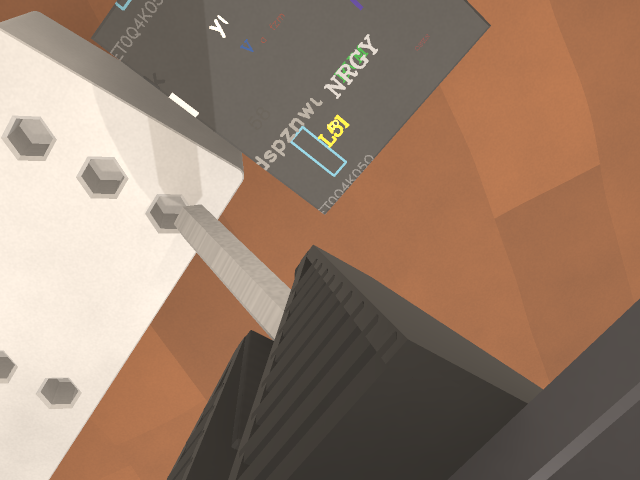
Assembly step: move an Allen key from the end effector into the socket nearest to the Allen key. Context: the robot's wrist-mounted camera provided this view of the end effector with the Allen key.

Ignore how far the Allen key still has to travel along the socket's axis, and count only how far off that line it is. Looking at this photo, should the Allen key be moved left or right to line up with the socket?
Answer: It should be moved left.

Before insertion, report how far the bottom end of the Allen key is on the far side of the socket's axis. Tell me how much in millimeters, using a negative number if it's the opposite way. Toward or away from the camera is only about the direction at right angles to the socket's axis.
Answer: -2

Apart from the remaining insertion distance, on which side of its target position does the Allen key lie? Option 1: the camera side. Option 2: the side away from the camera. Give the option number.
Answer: 1

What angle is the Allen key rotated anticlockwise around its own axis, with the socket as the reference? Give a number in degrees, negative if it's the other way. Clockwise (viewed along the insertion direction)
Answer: 1

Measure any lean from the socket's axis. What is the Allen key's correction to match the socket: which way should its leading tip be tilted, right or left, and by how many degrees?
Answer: Right, 20 degrees

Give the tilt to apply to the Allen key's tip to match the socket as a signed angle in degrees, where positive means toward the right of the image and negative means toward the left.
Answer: +20°
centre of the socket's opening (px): (170, 214)
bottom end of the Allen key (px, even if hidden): (191, 220)
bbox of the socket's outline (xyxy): [150, 197, 189, 230]
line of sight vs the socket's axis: 22°
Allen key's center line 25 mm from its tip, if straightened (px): (187, 263)
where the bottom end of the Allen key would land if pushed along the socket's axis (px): (192, 211)
